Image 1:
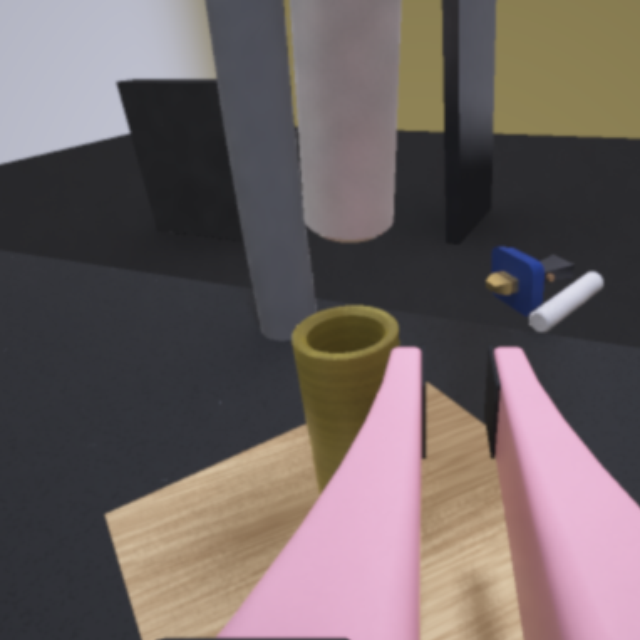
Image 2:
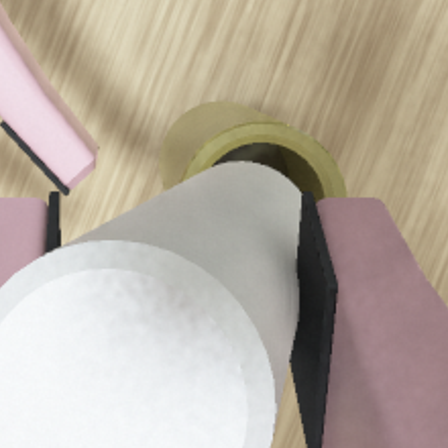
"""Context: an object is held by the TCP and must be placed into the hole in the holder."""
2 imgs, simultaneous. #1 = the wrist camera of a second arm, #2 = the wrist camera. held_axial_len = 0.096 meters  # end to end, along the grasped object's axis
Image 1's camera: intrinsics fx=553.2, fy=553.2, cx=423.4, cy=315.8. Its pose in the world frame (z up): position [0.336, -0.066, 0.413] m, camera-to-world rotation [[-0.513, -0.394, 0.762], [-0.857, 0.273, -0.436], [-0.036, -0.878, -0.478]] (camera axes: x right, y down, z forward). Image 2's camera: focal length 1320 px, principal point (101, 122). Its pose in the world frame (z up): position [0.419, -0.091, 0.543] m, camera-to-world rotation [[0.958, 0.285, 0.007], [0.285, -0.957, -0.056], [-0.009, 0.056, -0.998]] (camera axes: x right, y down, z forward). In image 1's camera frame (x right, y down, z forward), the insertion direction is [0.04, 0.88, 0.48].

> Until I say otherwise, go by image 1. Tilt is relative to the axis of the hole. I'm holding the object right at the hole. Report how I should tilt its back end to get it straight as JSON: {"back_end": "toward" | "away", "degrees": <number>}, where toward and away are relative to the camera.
{"back_end": "away", "degrees": 9}
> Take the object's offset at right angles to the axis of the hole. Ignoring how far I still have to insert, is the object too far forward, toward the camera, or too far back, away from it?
It's too far forward.
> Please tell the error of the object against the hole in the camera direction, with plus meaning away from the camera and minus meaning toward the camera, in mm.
-4.6 mm
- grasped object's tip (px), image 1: (349, 224)
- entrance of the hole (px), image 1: (345, 329)
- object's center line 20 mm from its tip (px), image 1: (348, 130)
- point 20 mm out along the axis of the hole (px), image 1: (336, 252)
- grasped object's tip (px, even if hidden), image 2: (241, 232)
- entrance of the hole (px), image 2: (262, 207)
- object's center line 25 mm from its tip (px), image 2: (223, 256)
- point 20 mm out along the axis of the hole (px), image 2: (279, 224)
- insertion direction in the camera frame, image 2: [0.01, -0.06, 1.00]
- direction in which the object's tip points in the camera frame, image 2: [0.18, -0.02, 0.98]
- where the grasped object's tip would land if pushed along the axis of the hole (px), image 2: (223, 206)
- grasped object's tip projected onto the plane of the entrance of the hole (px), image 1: (361, 337)
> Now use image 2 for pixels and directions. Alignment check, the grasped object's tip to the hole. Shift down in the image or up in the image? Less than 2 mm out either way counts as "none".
none
